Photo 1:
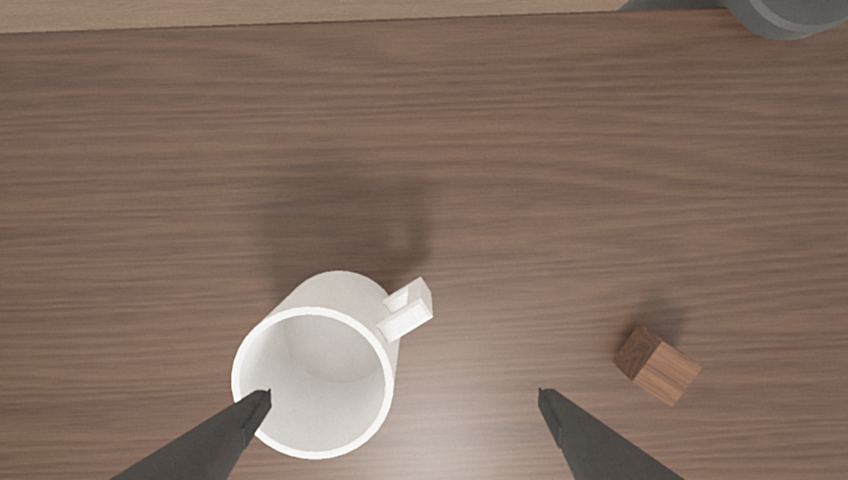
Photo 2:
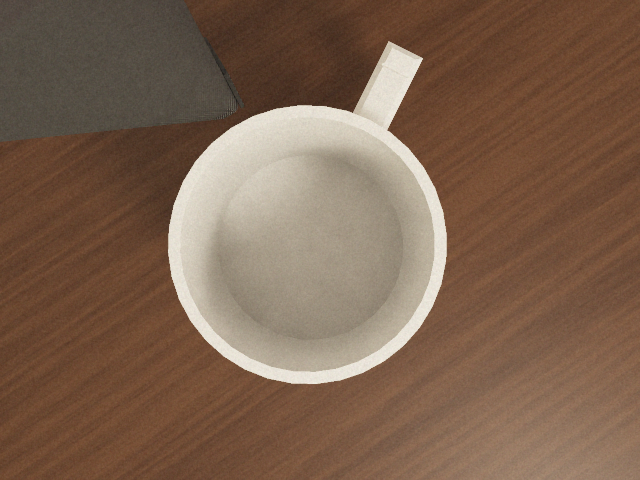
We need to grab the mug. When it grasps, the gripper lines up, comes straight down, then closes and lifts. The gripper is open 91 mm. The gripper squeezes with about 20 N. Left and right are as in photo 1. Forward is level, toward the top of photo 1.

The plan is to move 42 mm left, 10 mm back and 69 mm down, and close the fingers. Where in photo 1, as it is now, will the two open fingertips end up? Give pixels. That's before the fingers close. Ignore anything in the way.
[231, 348] and [416, 347]

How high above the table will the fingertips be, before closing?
86 mm

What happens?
The fingers miss it, and close on air.
